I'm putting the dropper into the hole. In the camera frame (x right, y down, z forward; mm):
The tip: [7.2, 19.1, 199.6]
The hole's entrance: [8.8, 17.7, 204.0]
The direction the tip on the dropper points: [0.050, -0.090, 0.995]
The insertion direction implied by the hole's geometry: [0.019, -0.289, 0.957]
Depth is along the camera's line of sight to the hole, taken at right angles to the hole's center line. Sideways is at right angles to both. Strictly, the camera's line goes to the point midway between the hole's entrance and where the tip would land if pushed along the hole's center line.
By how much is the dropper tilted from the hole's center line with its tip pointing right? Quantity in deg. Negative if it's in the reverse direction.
+1
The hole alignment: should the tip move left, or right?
right
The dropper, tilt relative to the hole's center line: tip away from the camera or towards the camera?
away
